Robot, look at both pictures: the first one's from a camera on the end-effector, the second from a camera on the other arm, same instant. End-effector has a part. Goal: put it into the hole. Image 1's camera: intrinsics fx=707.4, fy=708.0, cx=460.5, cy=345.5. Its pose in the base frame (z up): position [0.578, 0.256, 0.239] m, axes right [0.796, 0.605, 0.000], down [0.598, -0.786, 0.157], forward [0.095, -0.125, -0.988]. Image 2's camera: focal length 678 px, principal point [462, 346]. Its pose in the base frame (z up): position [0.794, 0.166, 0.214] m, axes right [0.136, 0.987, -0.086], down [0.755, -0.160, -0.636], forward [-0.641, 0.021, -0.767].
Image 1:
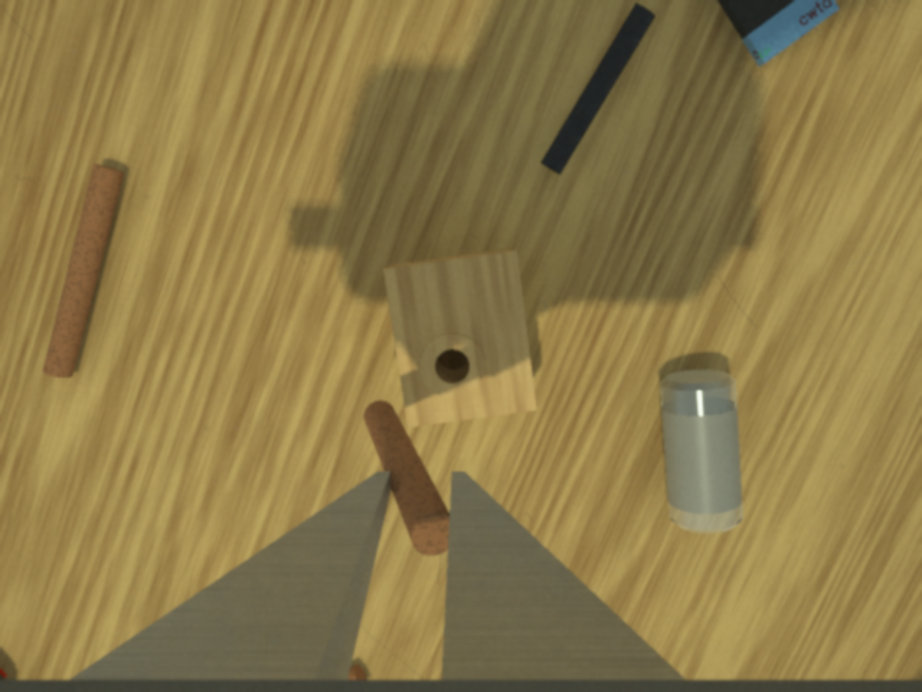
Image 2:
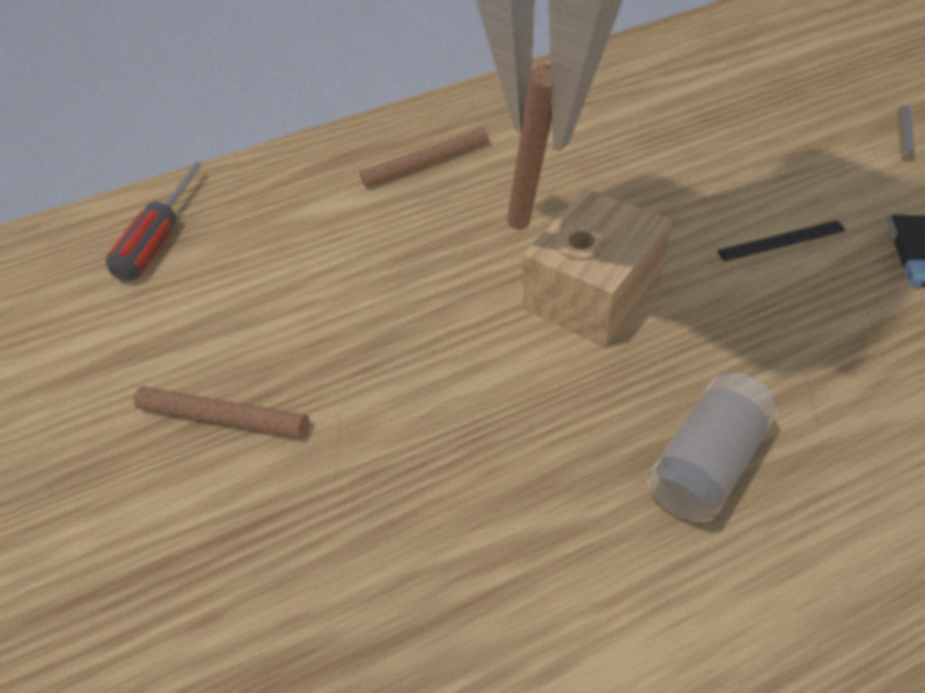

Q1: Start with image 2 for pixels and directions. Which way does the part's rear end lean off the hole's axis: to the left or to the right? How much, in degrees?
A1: 8.3° right
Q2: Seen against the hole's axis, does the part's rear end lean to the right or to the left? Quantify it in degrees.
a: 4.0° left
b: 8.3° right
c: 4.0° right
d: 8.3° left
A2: b
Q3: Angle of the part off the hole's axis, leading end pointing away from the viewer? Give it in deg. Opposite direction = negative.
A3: 13.4
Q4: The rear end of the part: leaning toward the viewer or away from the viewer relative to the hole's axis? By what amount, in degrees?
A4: 13.4° toward
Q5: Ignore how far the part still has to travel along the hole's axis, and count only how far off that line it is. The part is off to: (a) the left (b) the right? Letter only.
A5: a
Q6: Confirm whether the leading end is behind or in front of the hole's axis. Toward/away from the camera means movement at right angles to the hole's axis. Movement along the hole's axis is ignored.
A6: behind
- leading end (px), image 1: [379, 415]
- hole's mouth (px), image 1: [452, 366]
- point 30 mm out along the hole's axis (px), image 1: [450, 388]
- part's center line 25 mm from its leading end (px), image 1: [394, 447]
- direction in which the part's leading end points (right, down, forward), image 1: [-0.26, -0.23, 0.94]
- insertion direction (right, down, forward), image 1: [0.00, -0.16, 0.99]
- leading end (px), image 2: [518, 220]
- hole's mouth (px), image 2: [581, 240]
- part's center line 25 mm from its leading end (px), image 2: [526, 178]
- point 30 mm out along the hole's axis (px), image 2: [585, 176]
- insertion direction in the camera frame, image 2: [0.09, 0.64, 0.77]
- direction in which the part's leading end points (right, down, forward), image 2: [-0.04, 0.43, 0.90]
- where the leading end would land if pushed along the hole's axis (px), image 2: [518, 234]
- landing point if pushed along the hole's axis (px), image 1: [382, 409]
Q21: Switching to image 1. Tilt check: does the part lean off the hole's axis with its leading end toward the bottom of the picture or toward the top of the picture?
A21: up
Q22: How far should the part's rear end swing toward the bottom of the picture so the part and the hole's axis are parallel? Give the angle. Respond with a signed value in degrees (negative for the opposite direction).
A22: -4.8
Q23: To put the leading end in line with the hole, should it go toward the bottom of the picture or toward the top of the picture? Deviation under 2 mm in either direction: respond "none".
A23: up
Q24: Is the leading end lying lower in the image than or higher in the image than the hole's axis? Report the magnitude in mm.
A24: 13 mm lower
